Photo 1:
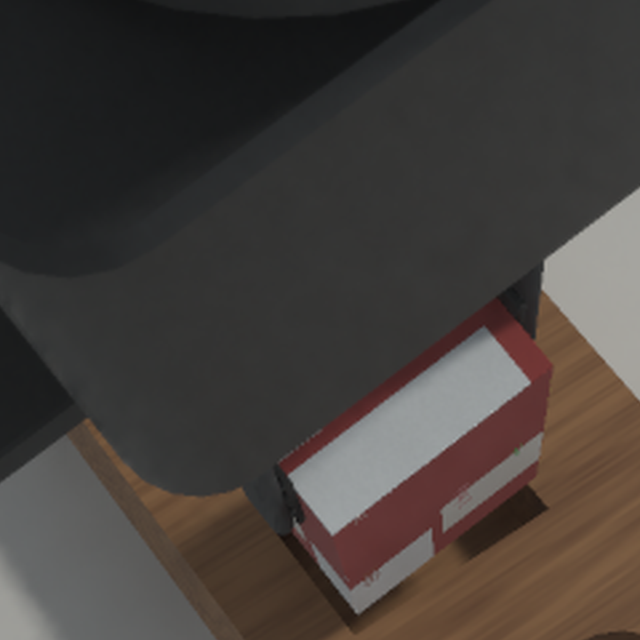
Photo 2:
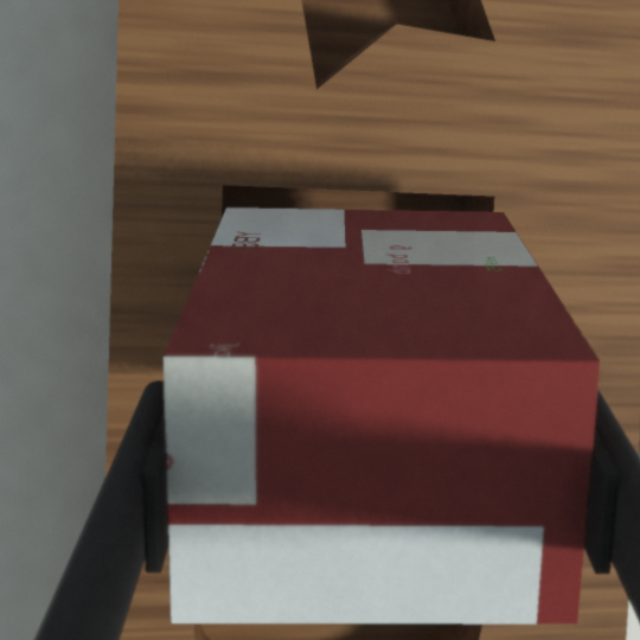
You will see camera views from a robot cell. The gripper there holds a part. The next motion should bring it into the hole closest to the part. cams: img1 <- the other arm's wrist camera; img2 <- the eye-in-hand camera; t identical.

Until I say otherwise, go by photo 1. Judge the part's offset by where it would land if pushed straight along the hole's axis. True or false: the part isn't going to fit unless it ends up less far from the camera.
False
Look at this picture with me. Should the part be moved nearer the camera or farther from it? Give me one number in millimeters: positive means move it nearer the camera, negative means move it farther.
-0.9 mm
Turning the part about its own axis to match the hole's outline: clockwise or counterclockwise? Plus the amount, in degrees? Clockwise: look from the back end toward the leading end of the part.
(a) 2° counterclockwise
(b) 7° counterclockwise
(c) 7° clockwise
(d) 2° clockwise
d
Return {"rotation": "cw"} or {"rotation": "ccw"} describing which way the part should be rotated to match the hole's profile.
{"rotation": "cw"}
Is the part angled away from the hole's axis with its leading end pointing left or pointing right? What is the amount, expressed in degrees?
1° right
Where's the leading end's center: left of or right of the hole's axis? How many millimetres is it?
0.6 mm left
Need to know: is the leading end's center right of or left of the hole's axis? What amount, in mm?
0.6 mm left
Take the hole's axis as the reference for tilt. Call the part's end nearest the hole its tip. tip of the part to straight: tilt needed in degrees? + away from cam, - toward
-13°
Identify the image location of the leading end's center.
(399, 485)
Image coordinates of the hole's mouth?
(403, 509)
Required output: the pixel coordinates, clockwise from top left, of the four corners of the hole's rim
(257, 509), (449, 389), (548, 508), (354, 635)
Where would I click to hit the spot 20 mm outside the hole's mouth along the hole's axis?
(400, 459)
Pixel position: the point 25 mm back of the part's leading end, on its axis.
(393, 447)
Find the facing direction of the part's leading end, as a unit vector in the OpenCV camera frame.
[-0.01, 0.13, 0.99]
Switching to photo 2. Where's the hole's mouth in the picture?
(357, 289)
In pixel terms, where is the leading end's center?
(363, 301)
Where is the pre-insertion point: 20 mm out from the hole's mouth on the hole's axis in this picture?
(379, 305)
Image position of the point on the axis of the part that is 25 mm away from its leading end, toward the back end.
(368, 357)
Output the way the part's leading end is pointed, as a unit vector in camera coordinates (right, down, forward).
[-0.03, -0.26, 0.96]
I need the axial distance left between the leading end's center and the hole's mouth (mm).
11.7
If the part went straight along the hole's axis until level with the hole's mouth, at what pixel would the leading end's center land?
(351, 291)
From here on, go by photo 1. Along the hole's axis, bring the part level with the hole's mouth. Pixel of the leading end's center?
(400, 513)
